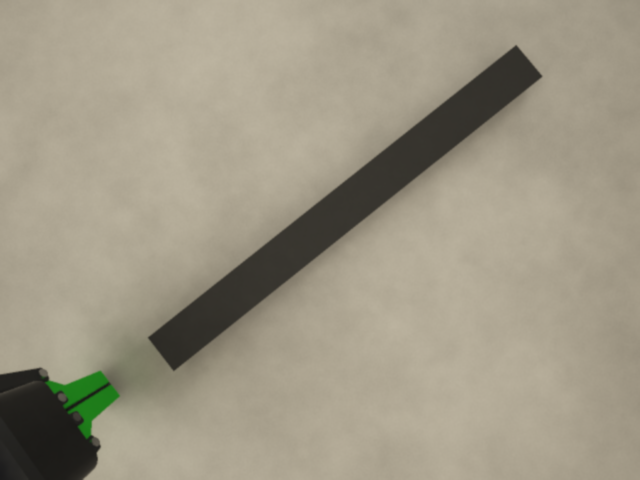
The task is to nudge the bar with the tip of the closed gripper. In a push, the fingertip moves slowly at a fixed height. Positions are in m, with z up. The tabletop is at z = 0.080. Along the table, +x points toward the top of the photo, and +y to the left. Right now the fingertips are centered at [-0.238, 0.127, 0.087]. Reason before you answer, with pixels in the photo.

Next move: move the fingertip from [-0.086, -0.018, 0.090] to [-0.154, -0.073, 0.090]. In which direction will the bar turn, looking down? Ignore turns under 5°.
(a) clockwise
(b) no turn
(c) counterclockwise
Center of mass: [347, 207]
Path: [344, 135] to [437, 250]
Looking along the push, its line passes 0.025 m left of the center of mass.
Pushing on the left turns it clockwise.
Answer: a
